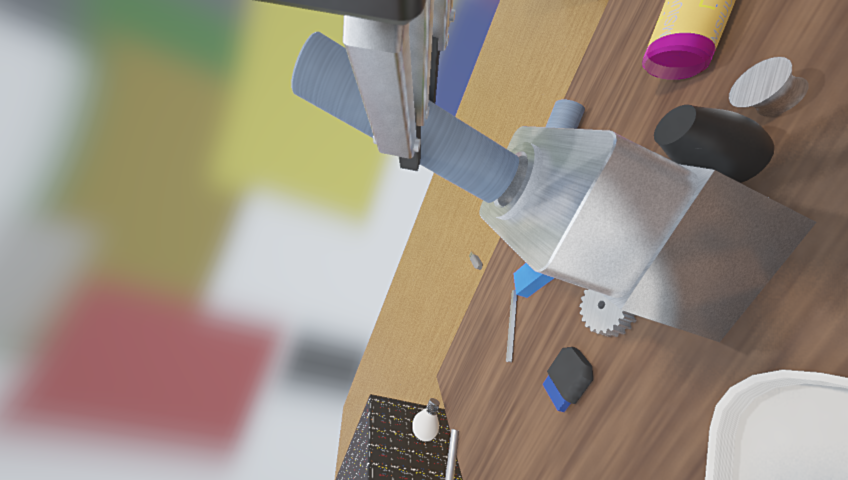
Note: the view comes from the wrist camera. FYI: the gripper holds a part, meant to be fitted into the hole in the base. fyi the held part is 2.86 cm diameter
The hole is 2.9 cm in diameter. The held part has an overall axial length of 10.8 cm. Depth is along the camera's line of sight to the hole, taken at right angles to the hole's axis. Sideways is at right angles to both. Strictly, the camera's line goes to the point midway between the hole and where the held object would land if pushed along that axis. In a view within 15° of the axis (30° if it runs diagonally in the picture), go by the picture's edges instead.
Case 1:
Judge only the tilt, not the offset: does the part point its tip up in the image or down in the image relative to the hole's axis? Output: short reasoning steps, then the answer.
Tip at (500, 178)
50 mm back along its center line: (419, 130)
If it were straight, that would be at (413, 143)
The difference has a component of 14.0 px up in the image
At about 2.11 px/mm, that's 14.0 / 2.11 = 6.6 mm
Its back end leans asin(6.6 / 50) = 8° that way, so its tip points down in the image
Answer: Down
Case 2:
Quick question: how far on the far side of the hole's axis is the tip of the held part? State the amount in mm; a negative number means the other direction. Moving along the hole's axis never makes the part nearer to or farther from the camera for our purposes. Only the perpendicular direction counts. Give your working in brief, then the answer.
Tip at (500, 178), hole at (509, 180)
Gap along the axis ≈ 5.8 mm
Pushed straight in, it lands at (510, 182)
Its miss has a component of 1.7 px towards the camera
Scale that way ≈ 0.77 px/mm
Offset = 1.7 / 0.77 = 2.2 mm
Answer: -2.2
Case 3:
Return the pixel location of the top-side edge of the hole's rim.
(521, 154)
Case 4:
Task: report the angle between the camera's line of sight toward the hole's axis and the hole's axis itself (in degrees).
66
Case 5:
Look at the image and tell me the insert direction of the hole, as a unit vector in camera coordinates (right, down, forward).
[0.92, 0.31, 0.24]
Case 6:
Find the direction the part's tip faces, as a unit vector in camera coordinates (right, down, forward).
[0.87, 0.43, 0.25]
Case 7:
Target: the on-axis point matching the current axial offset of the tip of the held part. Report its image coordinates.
(500, 176)
